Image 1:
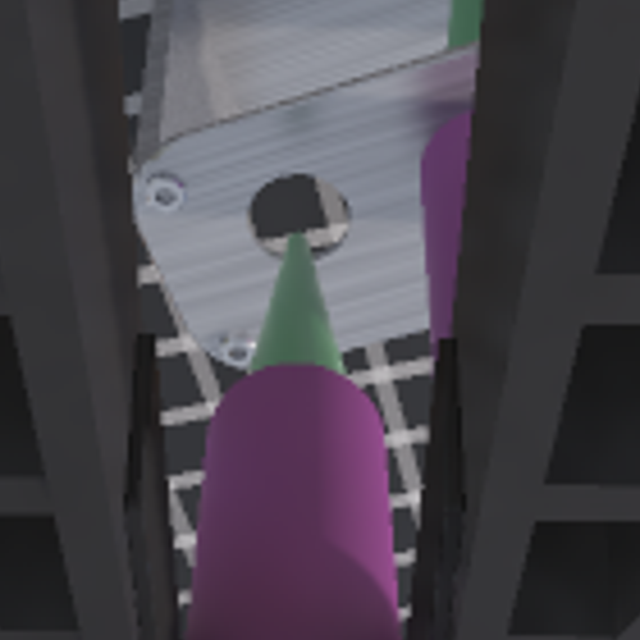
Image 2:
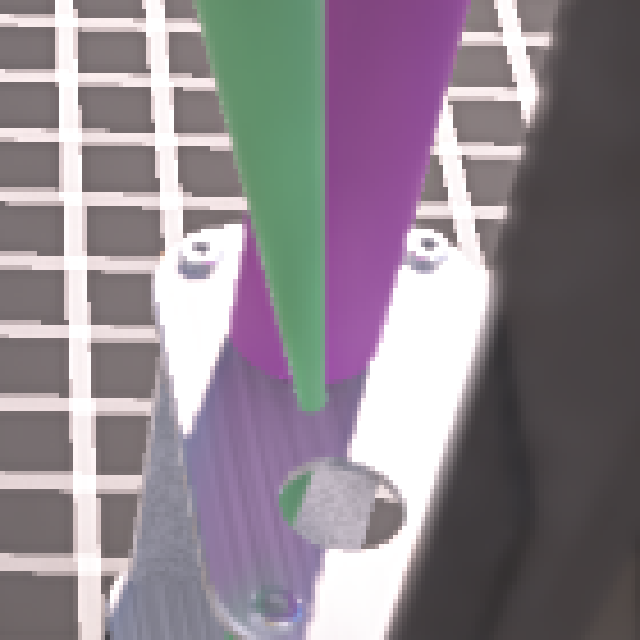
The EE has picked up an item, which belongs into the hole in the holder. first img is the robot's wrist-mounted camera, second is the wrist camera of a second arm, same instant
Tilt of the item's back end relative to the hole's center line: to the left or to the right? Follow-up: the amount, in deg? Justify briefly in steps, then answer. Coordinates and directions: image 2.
Tip at (312, 403)
30 mm back along its center line: (275, 116)
If it were straight, that would be at (376, 125)
The difference has a component of 100.7 px to the left
At about 12.64 px/mm, that's 100.7 / 12.64 = 8.0 mm
Its back end leans asin(8.0 / 30) = 15° that way, so its tip points to the right
Final answer: 15° left
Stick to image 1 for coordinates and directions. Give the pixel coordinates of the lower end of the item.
(298, 242)
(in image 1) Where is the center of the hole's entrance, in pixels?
(298, 219)
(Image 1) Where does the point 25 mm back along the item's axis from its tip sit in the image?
(297, 327)
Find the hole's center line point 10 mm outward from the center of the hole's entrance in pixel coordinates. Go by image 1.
(298, 270)
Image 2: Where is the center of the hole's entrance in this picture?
(343, 504)
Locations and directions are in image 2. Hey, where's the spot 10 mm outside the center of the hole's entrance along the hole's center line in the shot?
(363, 427)
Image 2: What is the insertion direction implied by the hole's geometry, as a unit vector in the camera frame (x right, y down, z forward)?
[-0.05, 0.59, 0.81]
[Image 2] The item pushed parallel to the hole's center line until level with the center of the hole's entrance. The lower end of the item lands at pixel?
(292, 493)
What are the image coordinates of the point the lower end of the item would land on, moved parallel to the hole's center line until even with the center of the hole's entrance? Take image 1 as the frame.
(298, 183)
